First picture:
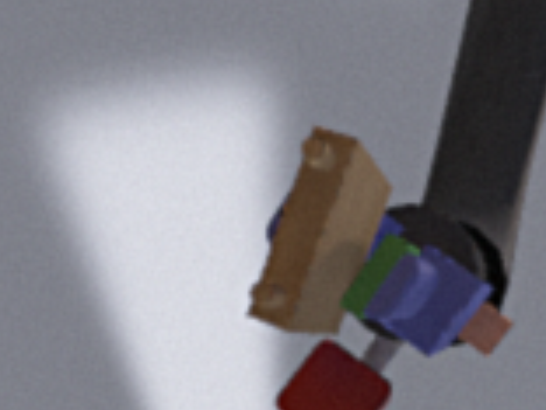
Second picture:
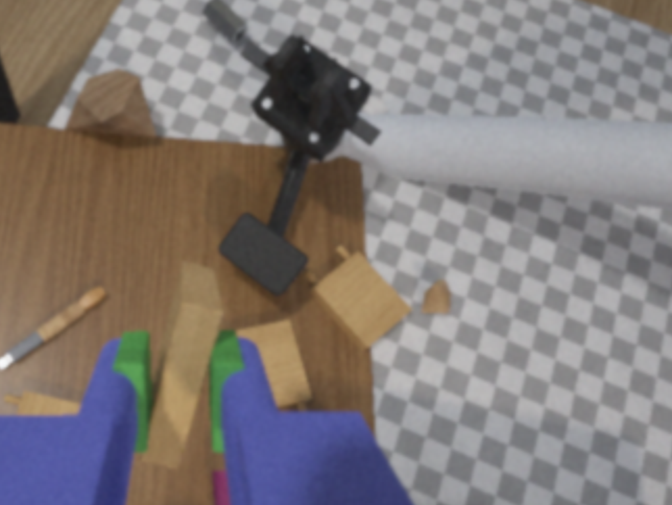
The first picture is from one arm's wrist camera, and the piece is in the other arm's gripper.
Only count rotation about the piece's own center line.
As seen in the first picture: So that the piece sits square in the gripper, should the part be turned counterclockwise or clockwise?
Clockwise
